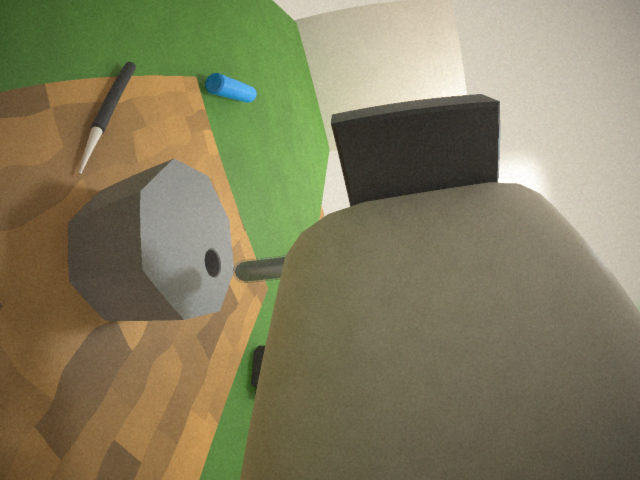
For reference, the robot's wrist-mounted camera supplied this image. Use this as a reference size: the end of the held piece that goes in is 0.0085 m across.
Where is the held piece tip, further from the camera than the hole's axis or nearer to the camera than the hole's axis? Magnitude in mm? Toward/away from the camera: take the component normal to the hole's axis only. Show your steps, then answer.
Tip at (233, 272), hole at (213, 263)
Gap along the axis ≈ 11.9 mm
Pushed straight in, it lands at (207, 276)
Its miss has a component of 8.0 px nearer to the camera
Scale that way ≈ 1.38 px/mm
Offset = 8.0 / 1.38 = 5.8 mm
=> 5.8 mm nearer
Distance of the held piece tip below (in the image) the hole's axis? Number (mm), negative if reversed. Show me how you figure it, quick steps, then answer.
Tip at (233, 272), hole at (213, 263)
Gap along the axis ≈ 11.9 mm
Pushed straight in, it lands at (207, 276)
Its miss has a component of 12.2 px toward the bottom of the picture
Scale that way ≈ 2.56 px/mm
Offset = 12.2 / 2.56 = 4.8 mm
=> +4.8
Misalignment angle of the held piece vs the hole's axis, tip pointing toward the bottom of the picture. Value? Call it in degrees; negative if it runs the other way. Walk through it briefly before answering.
Tip at (233, 272)
10 mm back along its center line: (259, 269)
If it were straight, that would be at (258, 269)
The difference has a component of 1.0 px toward the bottom of the picture
At about 2.82 px/mm, that's 1.0 / 2.82 = 0.4 mm
Its rear end leans asin(0.4 / 10) = 2° that way, so its tip points toward the top of the picture
=> -2
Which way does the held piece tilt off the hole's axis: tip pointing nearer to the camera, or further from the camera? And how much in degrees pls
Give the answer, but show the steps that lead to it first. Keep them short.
If it were straight, the held piece would be seen about 61° from end-on
It's seen about 73° from end-on
Its rear end leans 73 - 61 = 12° further from the camera, so its tip points nearer to the camera
=> 12 degrees nearer
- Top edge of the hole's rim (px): (211, 249)
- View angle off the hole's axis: 57 degrees
